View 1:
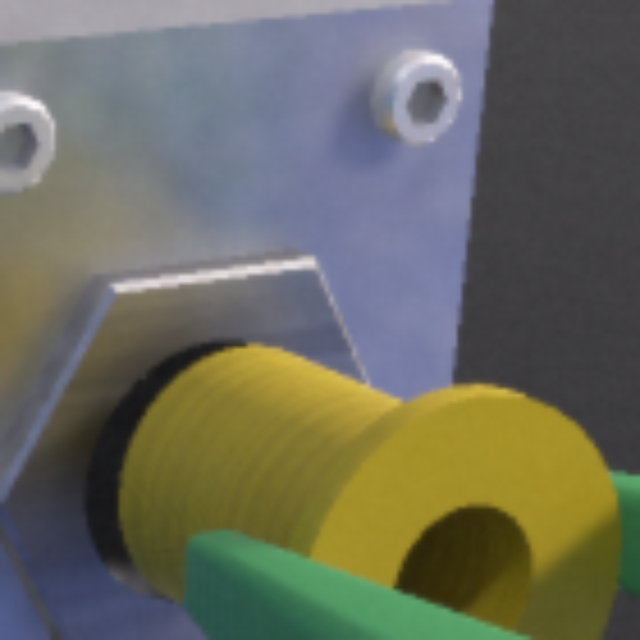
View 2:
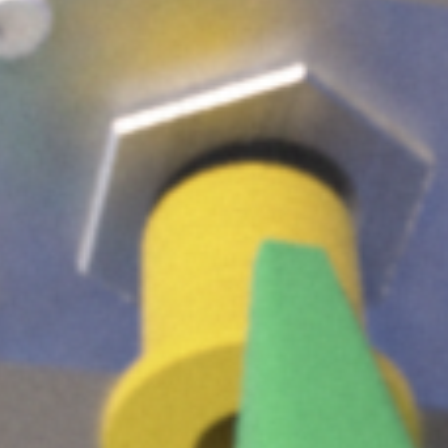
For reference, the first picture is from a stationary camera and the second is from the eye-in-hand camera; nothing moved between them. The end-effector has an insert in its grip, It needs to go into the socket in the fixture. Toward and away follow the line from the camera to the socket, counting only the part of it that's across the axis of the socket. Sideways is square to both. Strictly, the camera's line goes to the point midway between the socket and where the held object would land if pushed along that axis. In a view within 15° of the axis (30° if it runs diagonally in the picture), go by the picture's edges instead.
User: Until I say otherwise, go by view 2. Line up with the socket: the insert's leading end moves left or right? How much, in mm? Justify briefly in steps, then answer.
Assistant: Leading end at (248, 249), socket at (254, 222)
Gap along the axis ≈ 3.2 mm
Pushed straight in, it lands at (245, 221)
Its miss has a component of 9.3 px left
Scale that way ≈ 13.2 px/mm
Offset = 9.3 / 13.2 = 0.7 mm
Answer: 0.7 mm right

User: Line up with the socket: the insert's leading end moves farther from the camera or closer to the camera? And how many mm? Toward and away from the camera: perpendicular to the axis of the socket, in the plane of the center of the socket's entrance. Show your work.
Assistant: View 2: leading end at (248, 249), socket at (254, 222)
View 1: leading end at (234, 478), socket at (202, 471)
Let g be the gap along the axis, d the offset away from view 2's camera, and s the offset to the right in view 2
s ≈ -0.7 mm
In view 2 it looks 1.9 mm out along the axis: 0.65 g + 0.76 d = 1.9
In view 1 it looks 1.8 mm out along the axis: 0.65 g - 0.46 d + 0.61 s = 1.8
Solving: g = 3.2 mm, d = -0.3 mm
Answer: 0.3 mm farther

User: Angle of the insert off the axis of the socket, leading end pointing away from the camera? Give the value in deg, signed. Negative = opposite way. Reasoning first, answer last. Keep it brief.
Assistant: Leading end at (248, 249)
10 mm back along its center line: (254, 341)
If it were straight, that would be at (262, 342)
The difference has a component of 2.0 px closer to the camera
At about 10.08 px/mm, that's 2.0 / 10.08 = 0.2 mm
Its tail end leans asin(0.2 / 10) = 1° that way, so its leading end points farther from the camera
Answer: 1

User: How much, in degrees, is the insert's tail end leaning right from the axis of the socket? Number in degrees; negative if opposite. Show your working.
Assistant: Leading end at (248, 249)
10 mm back along its center line: (254, 341)
If it were straight, that would be at (262, 342)
The difference has a component of 7.3 px left
At about 14.09 px/mm, that's 7.3 / 14.09 = 0.5 mm
Its tail end leans asin(0.5 / 10) = 3° that way, so its leading end points right
Answer: -3
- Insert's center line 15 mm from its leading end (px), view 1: (391, 554)
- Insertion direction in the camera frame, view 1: [-0.46, -0.32, 0.83]
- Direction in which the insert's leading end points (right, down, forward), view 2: [0.00, -0.72, 0.69]
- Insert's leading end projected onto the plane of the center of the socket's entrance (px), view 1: (203, 459)
